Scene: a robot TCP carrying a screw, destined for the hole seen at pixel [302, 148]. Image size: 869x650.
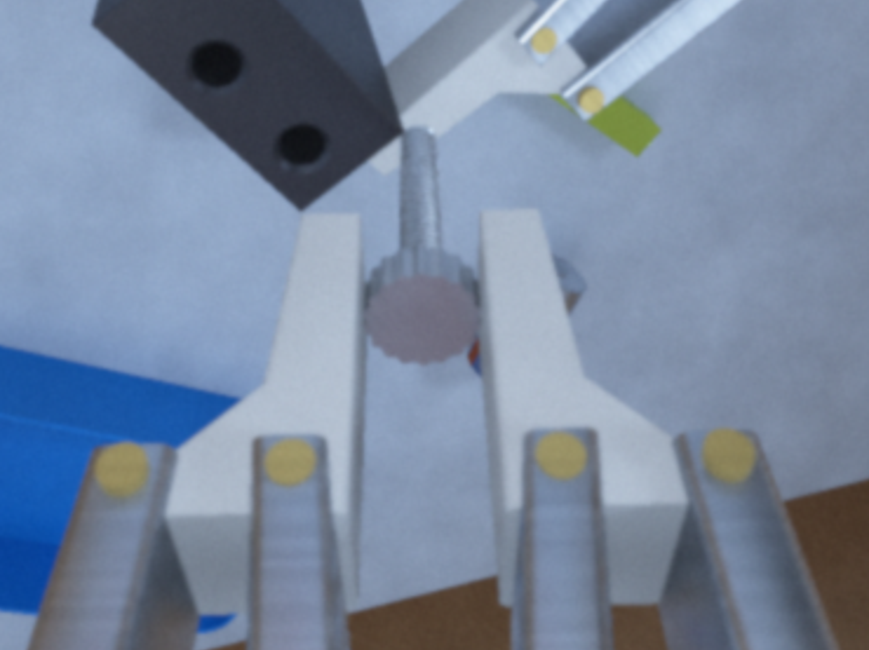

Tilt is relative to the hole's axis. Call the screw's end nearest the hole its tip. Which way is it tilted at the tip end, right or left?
right

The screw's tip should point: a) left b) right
a

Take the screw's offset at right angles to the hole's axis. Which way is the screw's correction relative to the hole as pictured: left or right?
Left

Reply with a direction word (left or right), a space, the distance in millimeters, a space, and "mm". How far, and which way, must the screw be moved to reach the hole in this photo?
left 18.1 mm

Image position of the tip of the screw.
[418, 140]

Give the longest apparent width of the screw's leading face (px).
36 px

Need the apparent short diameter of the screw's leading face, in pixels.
31 px

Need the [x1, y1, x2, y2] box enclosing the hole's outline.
[278, 128, 325, 168]

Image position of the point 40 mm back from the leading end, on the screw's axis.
[422, 304]

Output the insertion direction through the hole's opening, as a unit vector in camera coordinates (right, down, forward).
[-0.18, -0.49, 0.86]

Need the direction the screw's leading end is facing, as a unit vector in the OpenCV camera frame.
[-0.02, -0.49, 0.87]

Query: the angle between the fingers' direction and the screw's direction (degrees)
9.6 degrees

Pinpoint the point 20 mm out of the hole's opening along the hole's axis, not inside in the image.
[313, 220]

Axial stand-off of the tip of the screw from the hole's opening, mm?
2.2 mm

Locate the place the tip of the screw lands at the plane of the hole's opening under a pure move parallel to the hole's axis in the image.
[416, 133]
